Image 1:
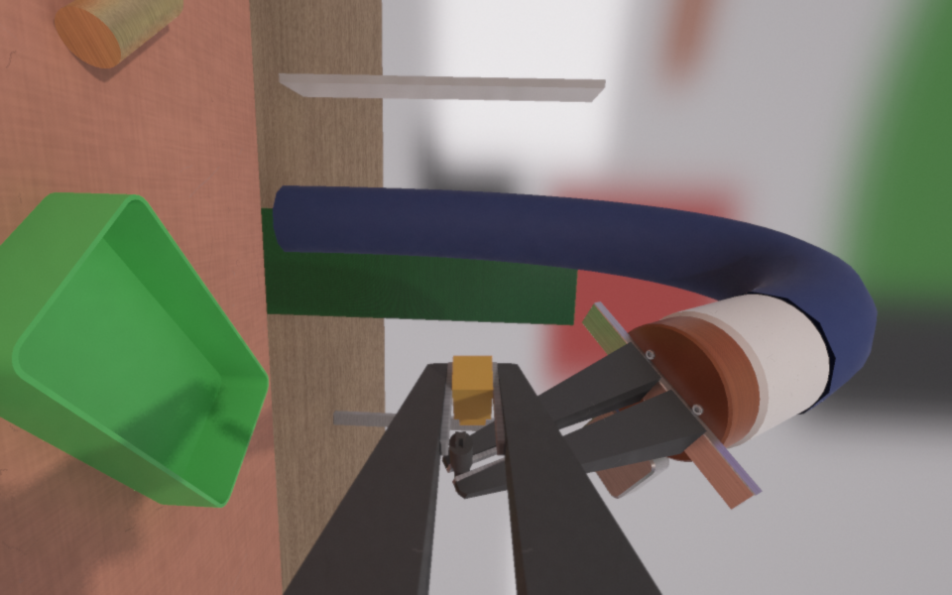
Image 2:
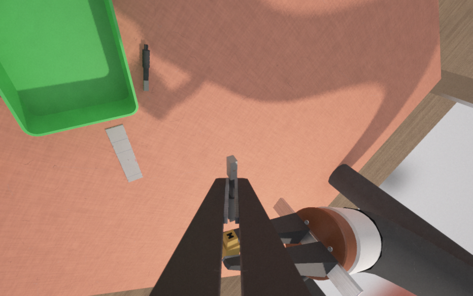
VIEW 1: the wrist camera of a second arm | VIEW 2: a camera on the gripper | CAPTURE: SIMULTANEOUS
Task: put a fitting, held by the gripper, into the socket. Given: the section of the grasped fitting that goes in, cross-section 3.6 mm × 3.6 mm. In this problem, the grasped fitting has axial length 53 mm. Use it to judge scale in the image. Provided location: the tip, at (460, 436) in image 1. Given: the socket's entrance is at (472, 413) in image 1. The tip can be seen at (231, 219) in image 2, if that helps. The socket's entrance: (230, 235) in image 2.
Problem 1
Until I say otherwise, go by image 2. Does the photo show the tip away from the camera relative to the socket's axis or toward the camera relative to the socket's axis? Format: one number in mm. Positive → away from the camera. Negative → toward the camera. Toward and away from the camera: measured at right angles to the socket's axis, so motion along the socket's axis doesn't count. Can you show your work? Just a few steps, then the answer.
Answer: Image 2: tip at (231, 219), socket at (230, 235)
Image 1: tip at (460, 436), socket at (472, 413)
Let g be the gap along the axis, d the offset away from image 2's camera, and s the offset to the right in image 2
s ≈ 0.0 mm
In image 2 it looks 10.2 mm out along the axis: 0.55 g + 0.83 d = 10.2
In image 1 it looks -3.9 mm across the axis (right is positive): -0.87 d + 0.5 s = -3.9
Solving: g = 11.8 mm, d = 4.5 mm
=> +4.5

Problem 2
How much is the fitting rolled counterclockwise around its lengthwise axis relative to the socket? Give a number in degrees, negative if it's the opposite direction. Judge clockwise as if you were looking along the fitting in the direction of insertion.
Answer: -2

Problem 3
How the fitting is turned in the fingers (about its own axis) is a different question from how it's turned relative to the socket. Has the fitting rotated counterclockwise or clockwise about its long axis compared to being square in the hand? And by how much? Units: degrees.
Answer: counterclockwise, 25 deg

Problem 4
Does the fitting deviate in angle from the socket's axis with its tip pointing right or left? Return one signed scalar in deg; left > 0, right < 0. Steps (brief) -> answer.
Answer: Tip at (231, 219)
50 mm back along its center line: (231, 162)
If it were straight, that would be at (235, 162)
The difference has a component of 3.2 px left
At about 1.84 px/mm, that's 3.2 / 1.84 = 1.7 mm
Its rear end leans asin(1.7 / 50) = 2° that way, so its tip points right
=> -2
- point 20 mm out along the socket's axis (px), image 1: (472, 440)
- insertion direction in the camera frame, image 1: [0.00, -0.65, -0.76]
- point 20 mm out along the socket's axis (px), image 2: (231, 217)
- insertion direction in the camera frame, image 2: [-0.05, 0.80, 0.60]
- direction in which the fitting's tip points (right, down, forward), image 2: [-0.02, 0.79, 0.61]
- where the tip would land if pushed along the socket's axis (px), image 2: (230, 230)
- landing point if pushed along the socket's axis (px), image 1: (459, 420)
